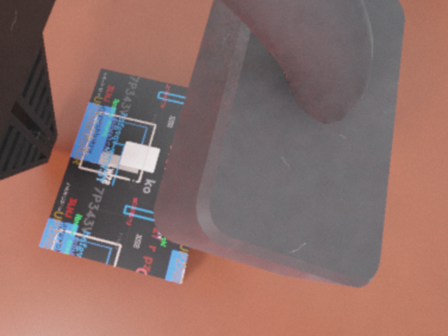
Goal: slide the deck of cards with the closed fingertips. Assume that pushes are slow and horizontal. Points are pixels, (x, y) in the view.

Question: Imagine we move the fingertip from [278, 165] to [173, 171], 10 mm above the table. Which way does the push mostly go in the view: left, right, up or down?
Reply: left

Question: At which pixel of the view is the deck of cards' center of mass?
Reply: [140, 172]

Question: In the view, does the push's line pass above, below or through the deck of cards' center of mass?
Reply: Through it

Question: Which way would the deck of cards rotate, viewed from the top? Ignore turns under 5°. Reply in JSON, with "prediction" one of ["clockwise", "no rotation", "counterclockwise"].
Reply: {"prediction": "no rotation"}
